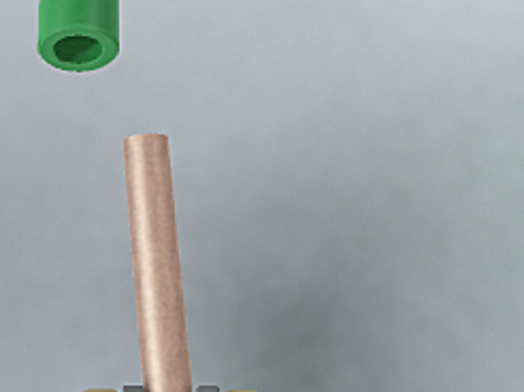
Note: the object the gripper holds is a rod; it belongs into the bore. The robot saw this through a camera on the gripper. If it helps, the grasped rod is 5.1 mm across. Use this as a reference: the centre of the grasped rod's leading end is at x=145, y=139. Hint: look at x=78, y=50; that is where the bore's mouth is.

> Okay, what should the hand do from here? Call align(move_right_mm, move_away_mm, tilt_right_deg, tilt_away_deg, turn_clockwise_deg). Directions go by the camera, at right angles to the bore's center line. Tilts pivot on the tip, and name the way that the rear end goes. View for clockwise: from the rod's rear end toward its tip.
align(-7.6, 0.5, -4, -16, 0)
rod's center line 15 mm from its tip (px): x=157, y=276
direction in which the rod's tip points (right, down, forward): [-0.09, -0.92, 0.38]
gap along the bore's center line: 12 mm
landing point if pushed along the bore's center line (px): x=142, y=48
